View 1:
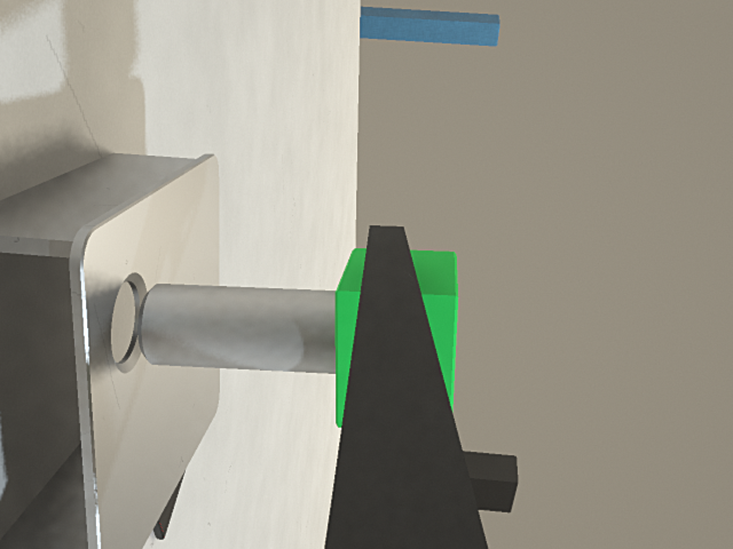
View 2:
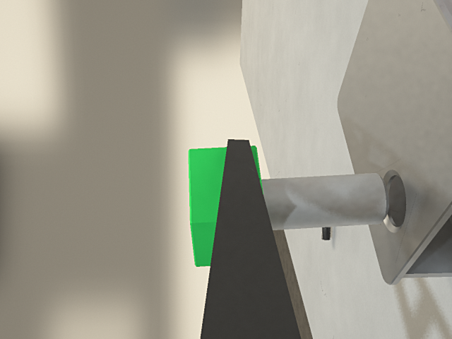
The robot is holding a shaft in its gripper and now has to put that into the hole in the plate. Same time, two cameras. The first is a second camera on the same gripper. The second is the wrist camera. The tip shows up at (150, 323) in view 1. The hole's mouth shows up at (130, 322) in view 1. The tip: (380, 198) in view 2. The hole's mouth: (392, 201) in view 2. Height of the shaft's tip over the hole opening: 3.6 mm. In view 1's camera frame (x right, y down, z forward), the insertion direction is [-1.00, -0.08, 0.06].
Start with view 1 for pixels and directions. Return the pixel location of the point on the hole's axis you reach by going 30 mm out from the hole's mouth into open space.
(281, 335)
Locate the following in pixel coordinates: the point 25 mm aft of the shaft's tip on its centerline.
(274, 329)
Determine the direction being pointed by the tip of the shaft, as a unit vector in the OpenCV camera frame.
[-1.00, -0.04, 0.09]
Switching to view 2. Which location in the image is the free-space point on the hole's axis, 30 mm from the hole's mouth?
(298, 202)
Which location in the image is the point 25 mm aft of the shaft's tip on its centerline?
(302, 202)
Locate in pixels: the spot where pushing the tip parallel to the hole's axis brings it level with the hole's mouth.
(391, 198)
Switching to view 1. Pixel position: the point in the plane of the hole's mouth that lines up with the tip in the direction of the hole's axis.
(132, 322)
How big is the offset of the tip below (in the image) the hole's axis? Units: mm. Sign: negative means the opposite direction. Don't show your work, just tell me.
-0.1
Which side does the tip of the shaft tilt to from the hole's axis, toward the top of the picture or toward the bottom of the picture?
down
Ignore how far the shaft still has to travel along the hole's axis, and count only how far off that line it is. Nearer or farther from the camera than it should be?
farther
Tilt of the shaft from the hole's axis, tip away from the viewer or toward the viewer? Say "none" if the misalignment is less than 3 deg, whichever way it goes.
none
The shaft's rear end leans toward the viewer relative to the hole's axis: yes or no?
yes
